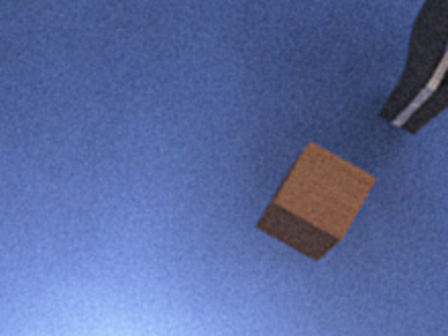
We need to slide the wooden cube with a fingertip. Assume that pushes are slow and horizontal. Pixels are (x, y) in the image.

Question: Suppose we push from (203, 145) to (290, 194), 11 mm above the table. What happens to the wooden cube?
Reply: It slides along with almost no turn.

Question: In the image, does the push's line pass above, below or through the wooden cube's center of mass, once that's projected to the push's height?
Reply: Through it

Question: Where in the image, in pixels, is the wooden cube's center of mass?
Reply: (313, 203)
